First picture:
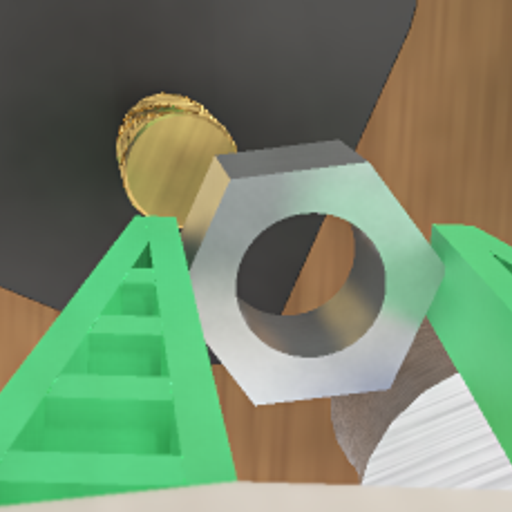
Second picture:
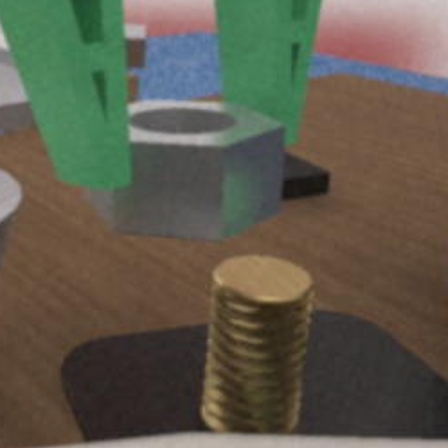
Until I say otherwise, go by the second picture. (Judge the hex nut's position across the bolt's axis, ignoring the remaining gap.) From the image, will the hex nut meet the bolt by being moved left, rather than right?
No

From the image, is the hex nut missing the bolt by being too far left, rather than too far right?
Yes

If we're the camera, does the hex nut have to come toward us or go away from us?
away from us

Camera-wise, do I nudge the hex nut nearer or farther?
farther

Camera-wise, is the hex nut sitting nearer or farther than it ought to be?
nearer

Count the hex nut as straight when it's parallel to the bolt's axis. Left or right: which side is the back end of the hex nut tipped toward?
Left
